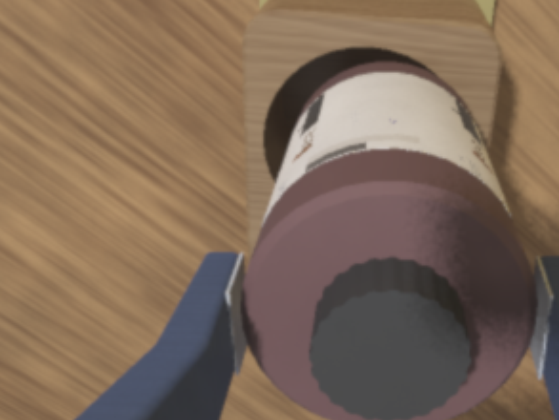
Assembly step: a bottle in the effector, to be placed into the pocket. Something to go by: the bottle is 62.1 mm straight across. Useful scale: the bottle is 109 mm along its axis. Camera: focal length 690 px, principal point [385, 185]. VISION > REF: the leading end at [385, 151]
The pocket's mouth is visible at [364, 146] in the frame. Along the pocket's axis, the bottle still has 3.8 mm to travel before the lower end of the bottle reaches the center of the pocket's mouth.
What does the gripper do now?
Swing the bottle's rear end 2 deg further from the camera, pivoting on its leading end. Move the bottle 7 mm to the left. Then push it straight in.
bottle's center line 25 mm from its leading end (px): [386, 181]
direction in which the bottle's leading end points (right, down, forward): [-0.01, -0.41, 0.91]
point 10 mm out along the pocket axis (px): [363, 158]
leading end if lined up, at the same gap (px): [364, 151]
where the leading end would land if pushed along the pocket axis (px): [385, 147]
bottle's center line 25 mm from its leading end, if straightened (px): [385, 184]
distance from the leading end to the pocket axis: 7 mm
